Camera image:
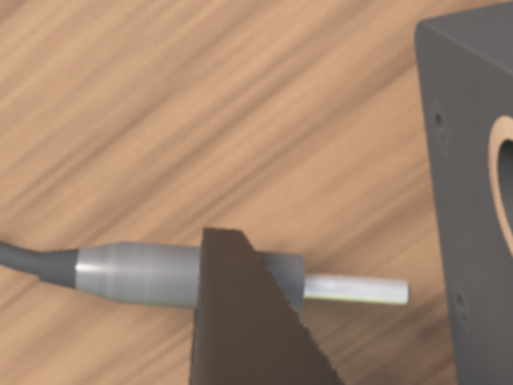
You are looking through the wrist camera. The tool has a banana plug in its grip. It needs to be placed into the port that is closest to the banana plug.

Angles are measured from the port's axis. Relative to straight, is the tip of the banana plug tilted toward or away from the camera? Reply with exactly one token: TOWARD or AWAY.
AWAY
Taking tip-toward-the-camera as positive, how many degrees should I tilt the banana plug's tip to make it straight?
9 degrees
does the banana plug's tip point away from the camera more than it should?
yes
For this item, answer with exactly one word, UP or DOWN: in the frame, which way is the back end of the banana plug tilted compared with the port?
UP
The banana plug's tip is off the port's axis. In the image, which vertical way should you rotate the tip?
Up
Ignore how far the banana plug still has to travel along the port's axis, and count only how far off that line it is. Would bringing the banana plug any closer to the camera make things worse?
Yes
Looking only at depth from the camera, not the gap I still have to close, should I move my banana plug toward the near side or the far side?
Toward the far side.
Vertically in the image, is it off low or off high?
High
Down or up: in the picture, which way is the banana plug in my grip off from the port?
up
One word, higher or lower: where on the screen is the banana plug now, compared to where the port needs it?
higher
